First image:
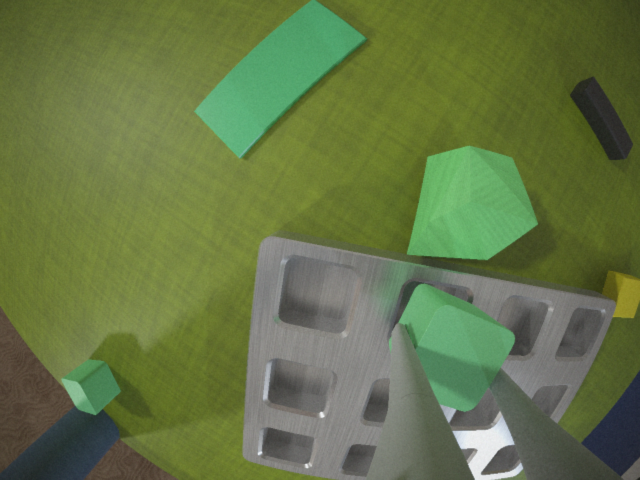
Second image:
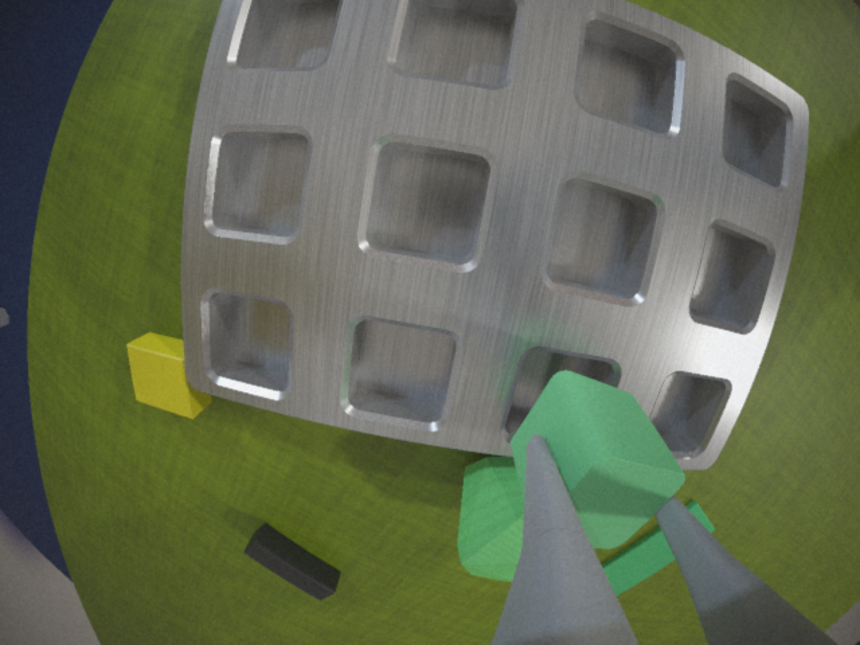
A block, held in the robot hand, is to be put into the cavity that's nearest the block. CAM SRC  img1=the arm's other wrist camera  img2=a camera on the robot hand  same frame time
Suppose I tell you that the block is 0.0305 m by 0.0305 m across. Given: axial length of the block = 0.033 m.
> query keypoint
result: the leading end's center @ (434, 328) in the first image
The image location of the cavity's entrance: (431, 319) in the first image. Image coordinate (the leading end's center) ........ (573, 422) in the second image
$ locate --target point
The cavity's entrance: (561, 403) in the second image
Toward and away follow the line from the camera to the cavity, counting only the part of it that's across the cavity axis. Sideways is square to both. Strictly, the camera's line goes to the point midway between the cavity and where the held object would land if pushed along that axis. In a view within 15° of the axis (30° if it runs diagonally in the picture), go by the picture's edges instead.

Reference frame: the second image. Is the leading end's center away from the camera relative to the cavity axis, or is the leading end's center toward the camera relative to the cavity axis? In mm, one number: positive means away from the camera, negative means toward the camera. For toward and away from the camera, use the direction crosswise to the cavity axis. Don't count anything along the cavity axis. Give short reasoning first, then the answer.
The second image: leading end at (573, 422), cavity at (561, 403)
The first image: leading end at (434, 328), cavity at (431, 319)
Let g be the gap along the axis, d the offset away from the second image's camera, and s the offset to the right in the second image
s ≈ 0.7 mm
In the second image it looks 6.9 mm out along the axis: 0.54 g + 0.84 d = 6.9
In the first image it looks 3.9 mm out along the axis: 0.51 g - 0.86 d - 0.05 s = 3.9
Solving: g = 10.3 mm, d = 1.6 mm
Answer: +1.6
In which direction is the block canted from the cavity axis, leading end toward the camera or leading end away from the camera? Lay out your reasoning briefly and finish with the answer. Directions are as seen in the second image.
If it were straight, the block would be seen about 36° from end-on
It's seen about 45° from end-on
Its tail end leans 45 - 36 = 9° away from the camera, so its leading end points toward the camera
Answer: Toward
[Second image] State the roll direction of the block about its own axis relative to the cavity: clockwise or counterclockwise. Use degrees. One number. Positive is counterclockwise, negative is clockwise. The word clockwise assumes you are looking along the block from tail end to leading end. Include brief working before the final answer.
Across its leading end, its midline runs from (547, 458) to (601, 382)
Matched to the cavity, that would run from (556, 459) to (592, 380)
So it's rolled about 12° clockwise
Answer: -12
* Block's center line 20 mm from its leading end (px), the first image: (447, 346)
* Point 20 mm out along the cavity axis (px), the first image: (443, 341)
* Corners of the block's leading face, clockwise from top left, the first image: (418, 280), (480, 307), (447, 370), (385, 347)
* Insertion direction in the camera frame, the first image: [0.10, -0.18, 0.98]
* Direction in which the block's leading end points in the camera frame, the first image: [0.14, -0.04, 0.99]
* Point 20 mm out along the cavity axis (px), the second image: (578, 438)
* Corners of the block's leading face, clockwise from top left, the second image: (558, 366), (639, 395), (585, 466), (505, 447)
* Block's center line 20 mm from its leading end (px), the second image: (594, 471)
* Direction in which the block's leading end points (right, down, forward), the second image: [0.01, -0.43, 0.90]
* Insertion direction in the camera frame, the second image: [0.06, -0.30, 0.95]
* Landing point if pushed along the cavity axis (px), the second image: (565, 405)
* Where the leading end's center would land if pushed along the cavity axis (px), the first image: (428, 317)
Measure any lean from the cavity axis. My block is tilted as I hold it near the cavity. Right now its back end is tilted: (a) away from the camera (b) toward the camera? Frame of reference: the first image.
b
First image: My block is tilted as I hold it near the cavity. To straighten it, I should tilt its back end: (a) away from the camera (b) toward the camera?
a
